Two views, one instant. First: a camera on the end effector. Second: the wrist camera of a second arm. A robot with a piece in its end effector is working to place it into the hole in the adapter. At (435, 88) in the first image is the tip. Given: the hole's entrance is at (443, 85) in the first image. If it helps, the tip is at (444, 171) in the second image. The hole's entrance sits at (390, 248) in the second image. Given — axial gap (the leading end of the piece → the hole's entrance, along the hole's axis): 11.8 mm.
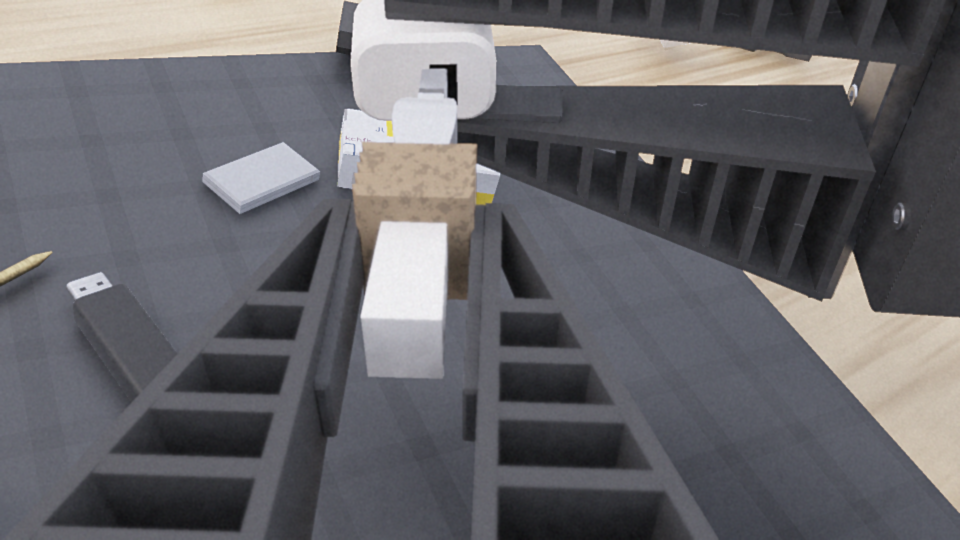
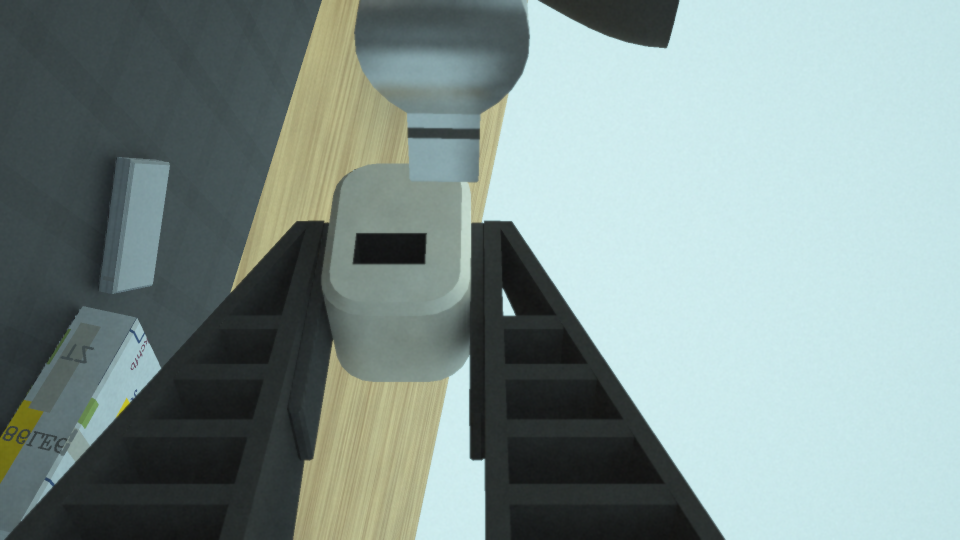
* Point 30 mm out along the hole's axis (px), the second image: (366, 52)
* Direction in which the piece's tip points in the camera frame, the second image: [-0.02, 0.70, 0.71]
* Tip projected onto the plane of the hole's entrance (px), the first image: (433, 51)
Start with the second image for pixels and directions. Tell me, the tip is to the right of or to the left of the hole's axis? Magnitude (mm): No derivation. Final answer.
Right, 7 mm
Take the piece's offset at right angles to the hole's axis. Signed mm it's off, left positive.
-7 mm
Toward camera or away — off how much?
1 mm away from the camera.
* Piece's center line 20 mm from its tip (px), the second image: (443, 15)
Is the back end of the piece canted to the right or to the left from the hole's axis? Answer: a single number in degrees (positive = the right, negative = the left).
1.8
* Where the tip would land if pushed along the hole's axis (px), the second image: (447, 238)
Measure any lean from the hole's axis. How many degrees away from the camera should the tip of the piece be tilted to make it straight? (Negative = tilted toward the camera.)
5.2°
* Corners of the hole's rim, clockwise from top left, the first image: (428, 64), (457, 63), (457, 105), (430, 106)
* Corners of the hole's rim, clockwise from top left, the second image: (356, 233), (426, 233), (425, 264), (352, 264)
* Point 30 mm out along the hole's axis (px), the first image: (450, 191)
